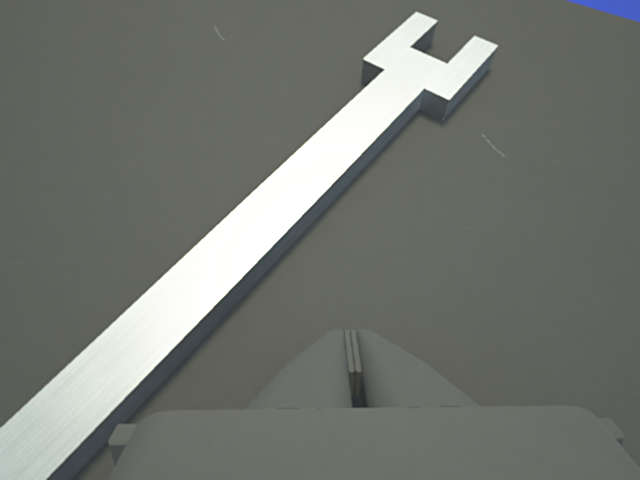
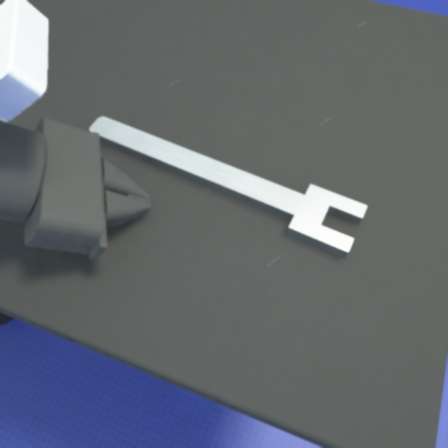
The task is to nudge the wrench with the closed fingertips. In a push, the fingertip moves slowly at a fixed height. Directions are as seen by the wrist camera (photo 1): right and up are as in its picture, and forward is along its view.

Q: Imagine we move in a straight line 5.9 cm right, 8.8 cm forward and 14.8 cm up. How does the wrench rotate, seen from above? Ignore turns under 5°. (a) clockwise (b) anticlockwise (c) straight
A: b
